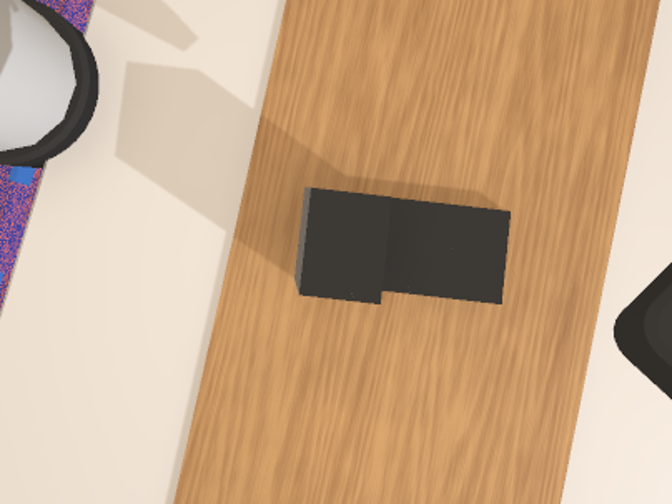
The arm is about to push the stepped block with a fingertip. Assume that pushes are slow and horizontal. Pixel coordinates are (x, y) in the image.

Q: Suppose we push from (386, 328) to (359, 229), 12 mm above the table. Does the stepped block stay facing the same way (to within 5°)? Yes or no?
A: No
